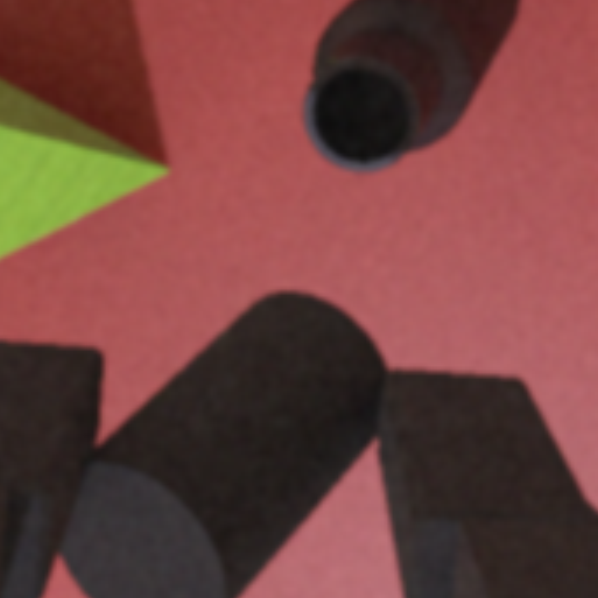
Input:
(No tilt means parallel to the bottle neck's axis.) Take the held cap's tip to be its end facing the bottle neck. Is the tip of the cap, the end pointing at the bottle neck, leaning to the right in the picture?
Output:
Yes
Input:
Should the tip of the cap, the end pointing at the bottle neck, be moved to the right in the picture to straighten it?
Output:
No
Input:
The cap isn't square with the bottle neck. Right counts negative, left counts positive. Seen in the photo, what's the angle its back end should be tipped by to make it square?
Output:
-17°
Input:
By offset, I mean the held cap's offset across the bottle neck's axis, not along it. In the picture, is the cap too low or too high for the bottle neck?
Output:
It's too low in the picture.
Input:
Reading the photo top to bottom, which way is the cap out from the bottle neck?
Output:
Toward the bottom
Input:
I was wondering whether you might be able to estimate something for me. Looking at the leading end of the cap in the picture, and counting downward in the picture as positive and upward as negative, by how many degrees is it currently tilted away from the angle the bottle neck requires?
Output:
-10°
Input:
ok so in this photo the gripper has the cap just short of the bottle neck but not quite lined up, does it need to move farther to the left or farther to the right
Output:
farther to the left
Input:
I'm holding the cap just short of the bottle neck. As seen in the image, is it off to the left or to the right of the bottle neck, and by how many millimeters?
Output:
To the right, 0.8 mm
